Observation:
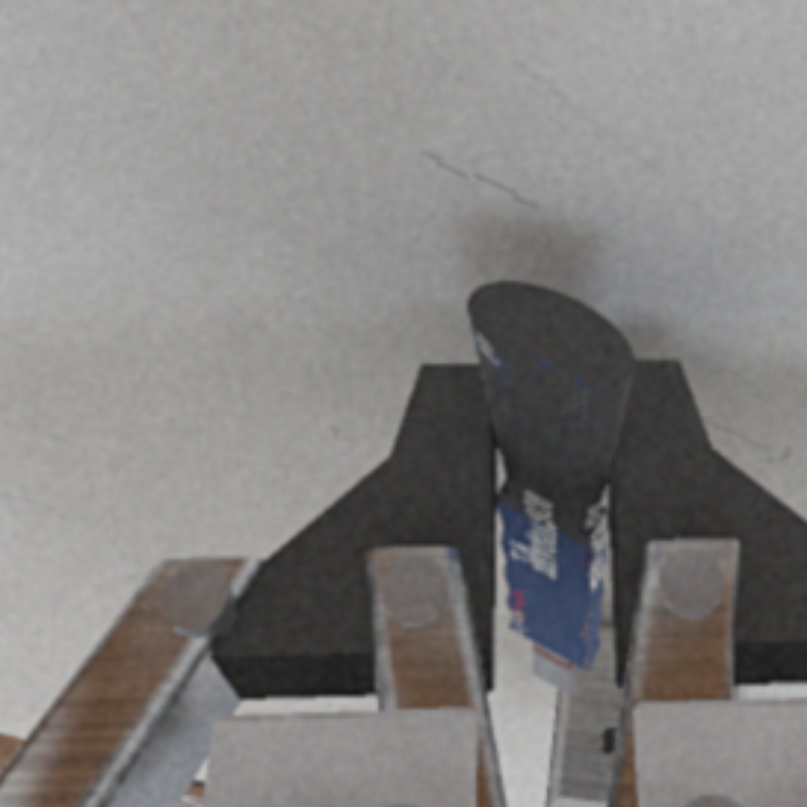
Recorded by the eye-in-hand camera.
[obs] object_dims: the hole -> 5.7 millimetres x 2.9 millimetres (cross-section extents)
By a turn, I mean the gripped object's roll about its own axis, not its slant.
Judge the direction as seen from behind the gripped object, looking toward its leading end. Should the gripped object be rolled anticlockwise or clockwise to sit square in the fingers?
Anticlockwise
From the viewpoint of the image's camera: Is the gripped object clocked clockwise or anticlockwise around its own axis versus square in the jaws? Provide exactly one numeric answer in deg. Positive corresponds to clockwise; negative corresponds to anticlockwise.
28.4
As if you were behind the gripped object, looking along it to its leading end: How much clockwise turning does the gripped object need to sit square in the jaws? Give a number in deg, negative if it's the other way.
-28.4
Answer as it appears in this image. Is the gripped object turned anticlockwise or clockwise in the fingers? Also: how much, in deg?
Clockwise, 28.4°
